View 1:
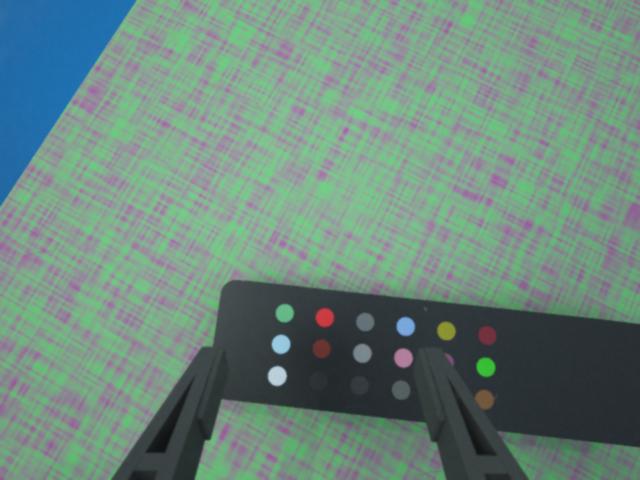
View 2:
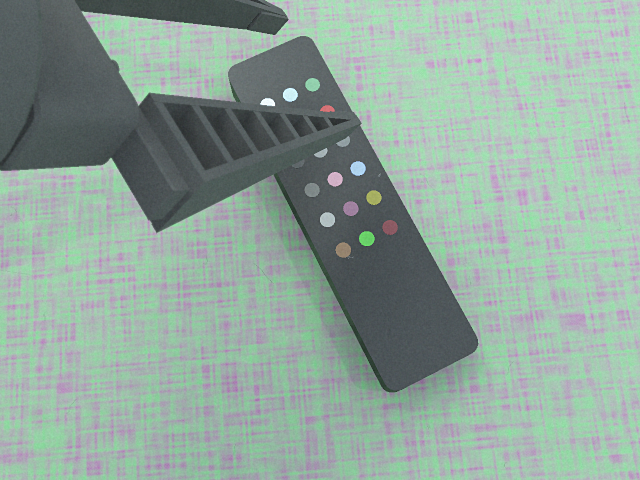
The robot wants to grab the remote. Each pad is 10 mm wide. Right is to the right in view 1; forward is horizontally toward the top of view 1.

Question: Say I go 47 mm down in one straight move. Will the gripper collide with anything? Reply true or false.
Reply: true
